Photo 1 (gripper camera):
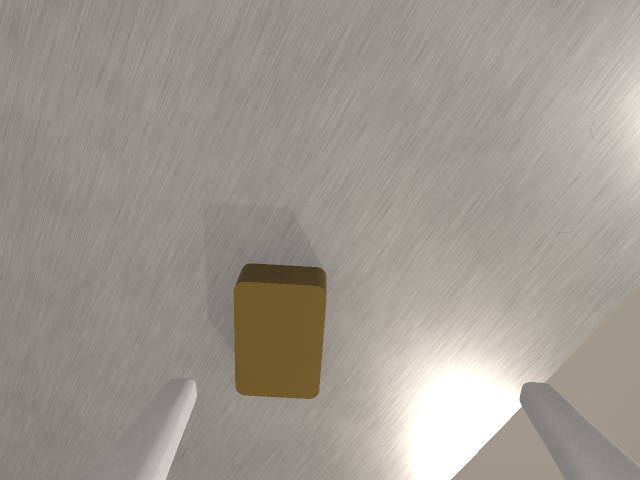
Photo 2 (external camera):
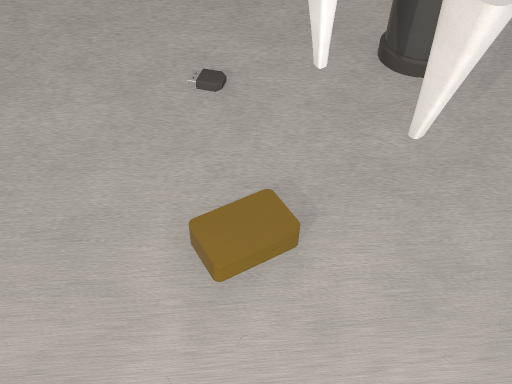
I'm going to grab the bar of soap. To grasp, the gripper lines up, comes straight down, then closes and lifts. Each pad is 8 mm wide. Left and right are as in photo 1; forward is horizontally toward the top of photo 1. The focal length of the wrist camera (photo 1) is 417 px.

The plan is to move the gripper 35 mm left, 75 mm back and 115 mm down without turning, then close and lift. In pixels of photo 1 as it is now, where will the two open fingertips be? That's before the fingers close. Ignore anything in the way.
[206, 349] and [349, 351]

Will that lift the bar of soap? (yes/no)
yes

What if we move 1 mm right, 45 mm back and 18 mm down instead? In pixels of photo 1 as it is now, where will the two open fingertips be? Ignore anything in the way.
[229, 455] and [475, 458]

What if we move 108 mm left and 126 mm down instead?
[60, 220] and [213, 221]
